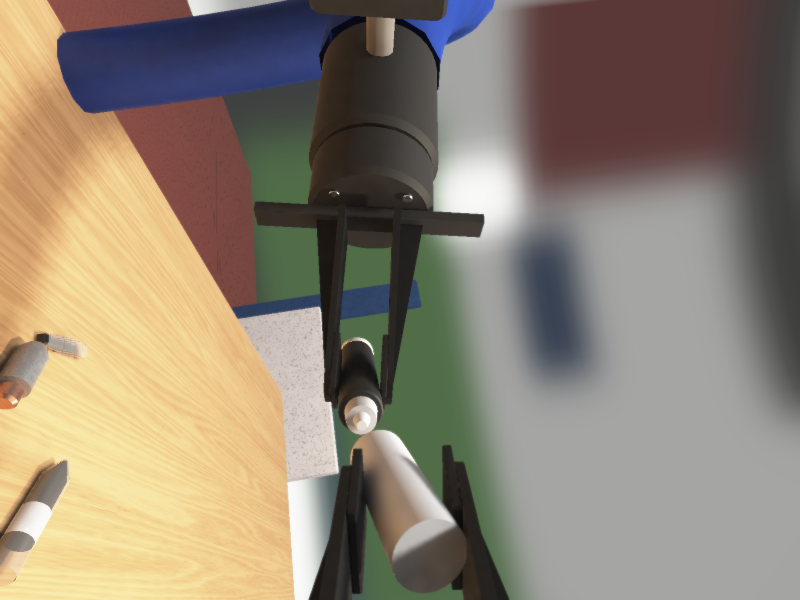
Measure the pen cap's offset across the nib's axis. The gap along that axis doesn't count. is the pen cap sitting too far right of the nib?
yes
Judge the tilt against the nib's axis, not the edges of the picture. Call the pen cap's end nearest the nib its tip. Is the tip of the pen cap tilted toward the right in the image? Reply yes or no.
no
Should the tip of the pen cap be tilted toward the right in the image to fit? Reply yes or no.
yes
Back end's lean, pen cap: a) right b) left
a
